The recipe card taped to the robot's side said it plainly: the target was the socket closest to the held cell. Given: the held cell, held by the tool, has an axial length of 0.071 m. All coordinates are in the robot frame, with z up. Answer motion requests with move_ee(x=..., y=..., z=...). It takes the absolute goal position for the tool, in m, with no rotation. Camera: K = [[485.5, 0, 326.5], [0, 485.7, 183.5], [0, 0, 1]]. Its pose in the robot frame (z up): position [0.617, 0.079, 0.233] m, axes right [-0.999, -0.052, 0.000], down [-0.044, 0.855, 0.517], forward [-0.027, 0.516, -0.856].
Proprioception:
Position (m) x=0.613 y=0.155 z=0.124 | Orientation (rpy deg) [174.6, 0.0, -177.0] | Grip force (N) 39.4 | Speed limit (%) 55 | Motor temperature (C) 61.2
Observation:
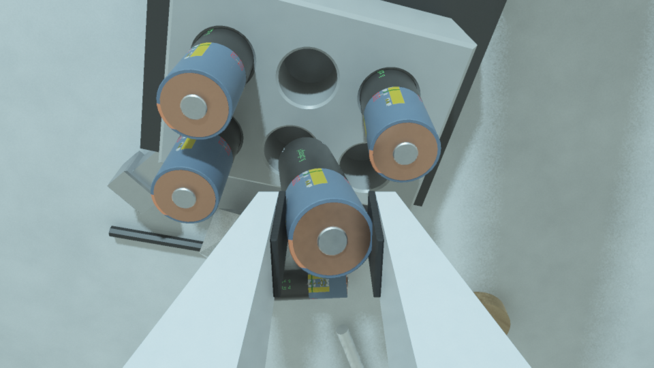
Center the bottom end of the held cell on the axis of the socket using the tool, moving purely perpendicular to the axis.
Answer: move_ee(x=0.619, y=0.155, z=0.124)

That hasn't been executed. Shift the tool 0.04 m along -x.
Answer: move_ee(x=0.573, y=0.155, z=0.124)
